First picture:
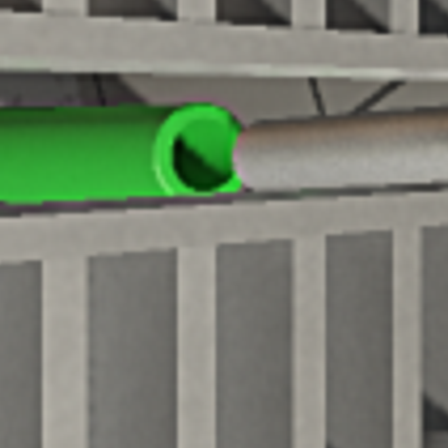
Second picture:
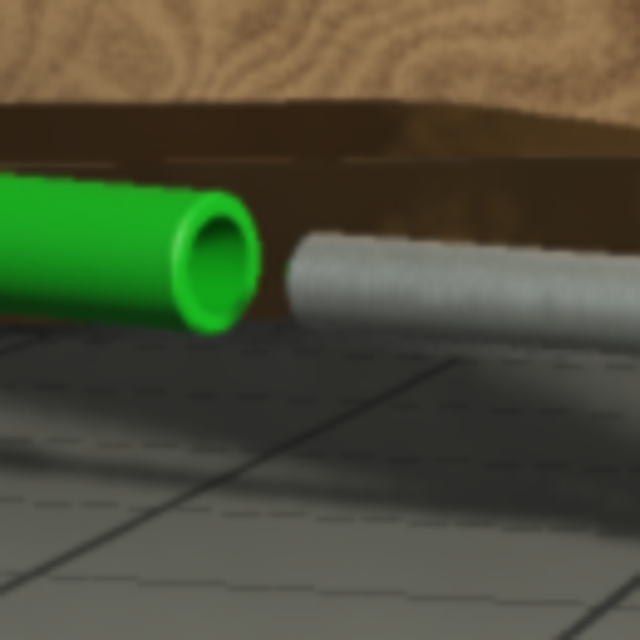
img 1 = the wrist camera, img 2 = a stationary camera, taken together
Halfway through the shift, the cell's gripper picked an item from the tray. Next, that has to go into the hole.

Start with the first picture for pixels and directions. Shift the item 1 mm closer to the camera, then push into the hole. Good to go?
Not yet. Swing the item's rear end 2 degrees down in the image, pivoting on its leading end. Then make that move, and push it straight in.

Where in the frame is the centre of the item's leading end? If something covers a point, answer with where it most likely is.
(261, 156)

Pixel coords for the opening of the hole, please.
(205, 155)

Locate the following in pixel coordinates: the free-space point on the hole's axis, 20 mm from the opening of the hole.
(312, 155)

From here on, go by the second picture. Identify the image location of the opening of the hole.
(218, 264)

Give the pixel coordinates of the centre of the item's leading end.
(307, 280)

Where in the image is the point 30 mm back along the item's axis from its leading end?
(604, 304)

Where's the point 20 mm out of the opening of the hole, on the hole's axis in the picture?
(405, 281)

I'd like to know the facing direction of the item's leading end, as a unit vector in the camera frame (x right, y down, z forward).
[-0.81, -0.06, 0.59]

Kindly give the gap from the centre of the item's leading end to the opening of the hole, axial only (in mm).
10 mm

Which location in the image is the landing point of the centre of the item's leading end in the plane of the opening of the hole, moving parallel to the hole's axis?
(217, 272)

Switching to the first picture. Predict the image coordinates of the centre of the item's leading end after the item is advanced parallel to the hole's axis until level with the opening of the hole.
(210, 156)
